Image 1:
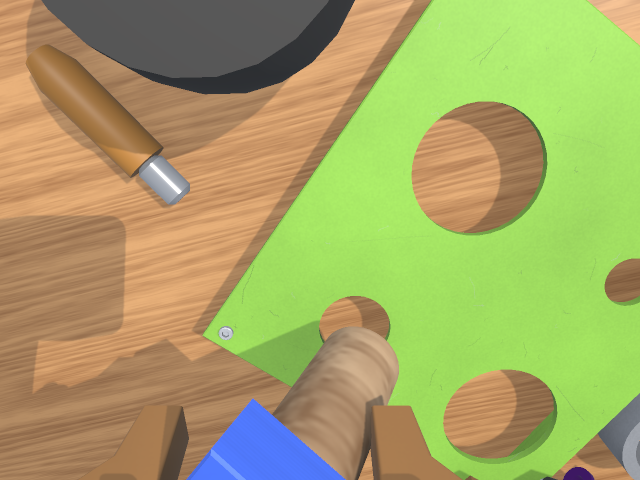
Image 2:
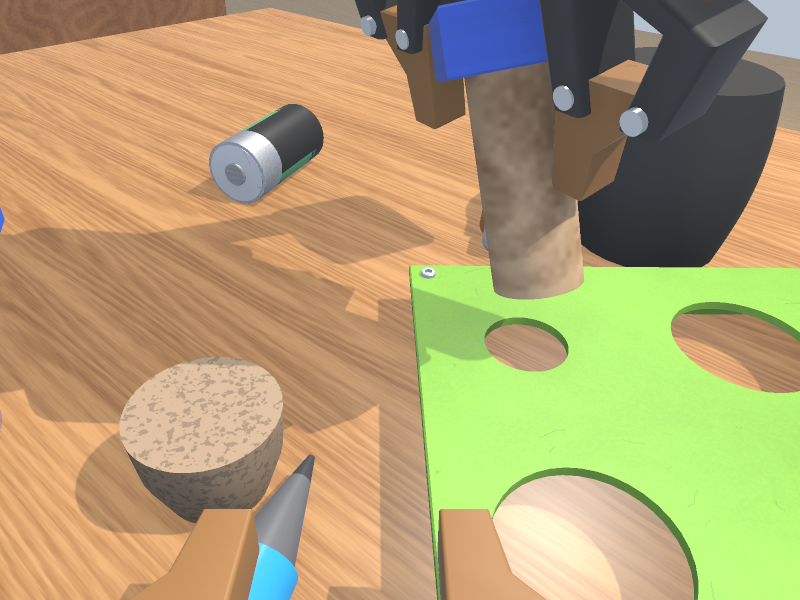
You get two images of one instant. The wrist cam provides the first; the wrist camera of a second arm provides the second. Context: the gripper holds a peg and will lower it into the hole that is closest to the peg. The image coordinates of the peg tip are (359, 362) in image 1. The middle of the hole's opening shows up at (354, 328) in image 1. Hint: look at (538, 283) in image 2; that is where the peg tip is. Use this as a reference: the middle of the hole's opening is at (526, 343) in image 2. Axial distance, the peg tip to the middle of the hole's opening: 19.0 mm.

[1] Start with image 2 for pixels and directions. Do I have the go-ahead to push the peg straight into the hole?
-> Not yet. Tilt the peg's rear end 16° to the right and 13° nearer to the camera, pivoting on its tip. Then slide it straight in.
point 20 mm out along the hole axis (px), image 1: (359, 364)
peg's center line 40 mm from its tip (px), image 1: (301, 468)
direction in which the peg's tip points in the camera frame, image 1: [0.36, -0.29, 0.89]
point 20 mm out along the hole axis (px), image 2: (538, 279)
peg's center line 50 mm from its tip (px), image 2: (513, 66)
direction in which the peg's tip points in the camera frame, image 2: [0.18, 0.93, 0.32]
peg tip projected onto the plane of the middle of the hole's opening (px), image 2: (526, 343)
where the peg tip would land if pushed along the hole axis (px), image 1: (354, 328)
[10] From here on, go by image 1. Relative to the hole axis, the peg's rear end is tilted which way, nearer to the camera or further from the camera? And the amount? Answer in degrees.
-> nearer, 3°
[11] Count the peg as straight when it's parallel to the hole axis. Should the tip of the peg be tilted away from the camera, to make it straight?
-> No
